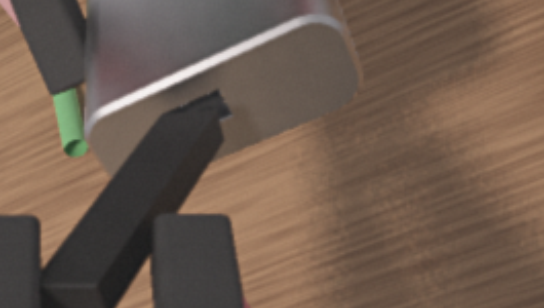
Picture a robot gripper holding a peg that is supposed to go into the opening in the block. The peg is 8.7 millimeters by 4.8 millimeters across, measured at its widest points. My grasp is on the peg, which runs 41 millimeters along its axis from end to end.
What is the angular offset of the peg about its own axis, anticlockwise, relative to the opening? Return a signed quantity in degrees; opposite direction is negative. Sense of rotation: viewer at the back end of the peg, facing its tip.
-10
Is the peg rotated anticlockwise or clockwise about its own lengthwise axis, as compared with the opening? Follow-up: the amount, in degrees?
Clockwise, 10 deg
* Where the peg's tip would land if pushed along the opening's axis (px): [190, 104]
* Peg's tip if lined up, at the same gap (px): [199, 137]
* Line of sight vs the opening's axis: 36 deg
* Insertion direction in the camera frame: [0.02, -0.71, 0.70]
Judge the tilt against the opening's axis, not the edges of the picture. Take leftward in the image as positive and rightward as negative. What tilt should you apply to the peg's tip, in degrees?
23°
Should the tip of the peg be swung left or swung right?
It should be swung left.
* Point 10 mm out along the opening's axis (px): [202, 157]
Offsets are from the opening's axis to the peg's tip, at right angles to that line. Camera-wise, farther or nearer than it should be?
Nearer
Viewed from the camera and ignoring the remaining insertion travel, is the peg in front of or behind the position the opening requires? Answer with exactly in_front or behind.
in_front
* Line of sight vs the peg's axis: 35 deg
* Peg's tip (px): [192, 126]
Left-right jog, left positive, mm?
-0.8 mm
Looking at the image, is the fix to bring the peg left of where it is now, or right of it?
The fix is to bring it right.
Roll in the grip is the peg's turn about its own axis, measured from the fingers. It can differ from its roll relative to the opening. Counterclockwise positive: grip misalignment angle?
+19°
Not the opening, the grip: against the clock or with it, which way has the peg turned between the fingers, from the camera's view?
against
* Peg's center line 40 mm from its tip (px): [72, 297]
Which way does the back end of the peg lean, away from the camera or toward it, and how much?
Toward the camera, 9 degrees.
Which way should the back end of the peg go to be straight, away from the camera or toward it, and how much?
Away from the camera, 9 degrees.
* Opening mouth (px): [196, 115]
